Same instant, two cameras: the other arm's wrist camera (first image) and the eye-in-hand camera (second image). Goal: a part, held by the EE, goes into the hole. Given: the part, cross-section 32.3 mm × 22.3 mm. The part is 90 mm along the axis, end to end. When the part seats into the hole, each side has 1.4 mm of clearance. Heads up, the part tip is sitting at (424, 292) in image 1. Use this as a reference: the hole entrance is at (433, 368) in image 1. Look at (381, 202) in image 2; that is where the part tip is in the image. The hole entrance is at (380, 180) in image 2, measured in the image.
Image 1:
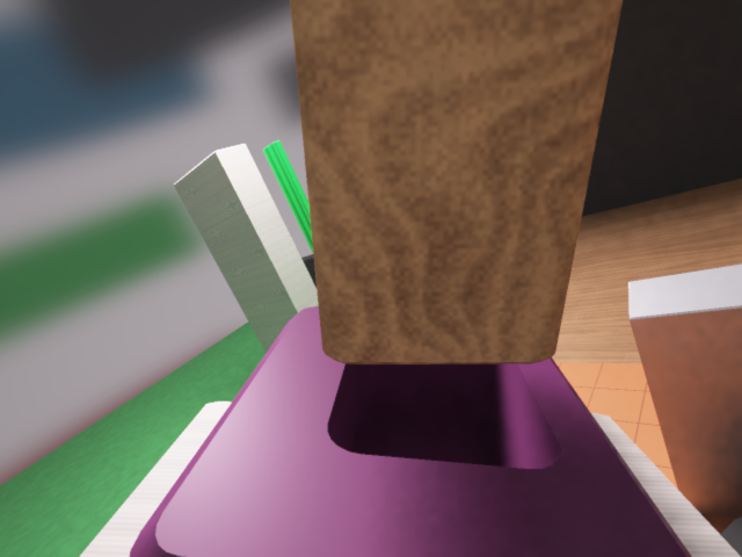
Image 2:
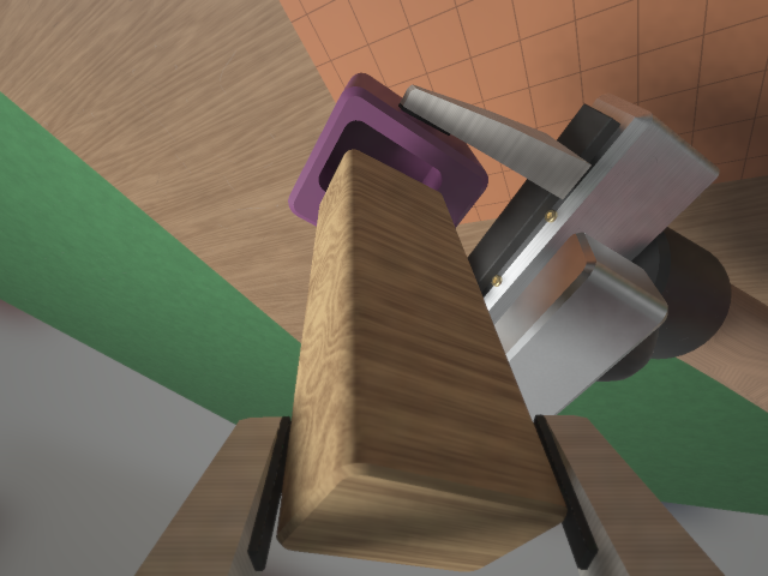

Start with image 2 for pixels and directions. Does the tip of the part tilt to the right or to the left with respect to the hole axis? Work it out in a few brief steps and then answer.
Tip at (381, 202)
50 mm back along its center line: (395, 315)
If it were straight, that would be at (379, 297)
The difference has a component of 16.4 px to the right
At about 5.01 px/mm, that's 16.4 / 5.01 = 3.3 mm
Its rear end leans asin(3.3 / 50) = 4° that way, so its tip points to the left
=> Left

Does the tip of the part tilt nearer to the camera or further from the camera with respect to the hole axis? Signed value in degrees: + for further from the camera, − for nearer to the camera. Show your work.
If it were straight, the part would be seen about 21° from end-on
It's seen about 27° from end-on
Its rear end leans 27 - 21 = 6° further from the camera, so its tip points nearer to the camera
=> -6

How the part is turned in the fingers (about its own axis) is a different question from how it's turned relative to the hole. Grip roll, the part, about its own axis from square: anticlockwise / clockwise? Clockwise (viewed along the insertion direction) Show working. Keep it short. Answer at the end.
Across its tip, its midline runs from (334, 180) to (424, 223)
Square in the fingers, that would run from (329, 204) to (432, 200)
So it's rolled about 29° clockwise
=> Clockwise

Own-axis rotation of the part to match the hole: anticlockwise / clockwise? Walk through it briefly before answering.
Across its tip, its midline runs from (334, 180) to (424, 223)
Matched to the hole, that would run from (335, 178) to (422, 225)
So it's rolled about 3° anticlockwise
=> Clockwise

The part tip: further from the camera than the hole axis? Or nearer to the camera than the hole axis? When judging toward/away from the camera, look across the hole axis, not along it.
Further

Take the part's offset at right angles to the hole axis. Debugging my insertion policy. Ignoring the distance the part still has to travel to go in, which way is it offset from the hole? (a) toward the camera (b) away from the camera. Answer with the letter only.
b

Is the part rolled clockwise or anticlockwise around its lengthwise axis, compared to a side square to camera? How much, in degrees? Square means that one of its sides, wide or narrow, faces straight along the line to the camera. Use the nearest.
35 degrees clockwise
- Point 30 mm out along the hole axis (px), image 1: (452, 145)
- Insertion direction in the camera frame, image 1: [-0.03, 0.95, 0.31]
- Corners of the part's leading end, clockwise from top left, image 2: (350, 148), (442, 195), (407, 248), (320, 209)
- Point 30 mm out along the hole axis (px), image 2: (379, 218)
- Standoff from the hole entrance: 12.0 mm
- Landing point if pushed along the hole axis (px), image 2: (381, 188)
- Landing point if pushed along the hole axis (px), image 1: (418, 374)

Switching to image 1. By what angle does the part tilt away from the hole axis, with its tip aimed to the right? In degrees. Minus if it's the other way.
2

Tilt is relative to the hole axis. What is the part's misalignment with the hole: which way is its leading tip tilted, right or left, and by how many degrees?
Right, 2 degrees

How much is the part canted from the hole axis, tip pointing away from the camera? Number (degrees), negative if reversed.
6
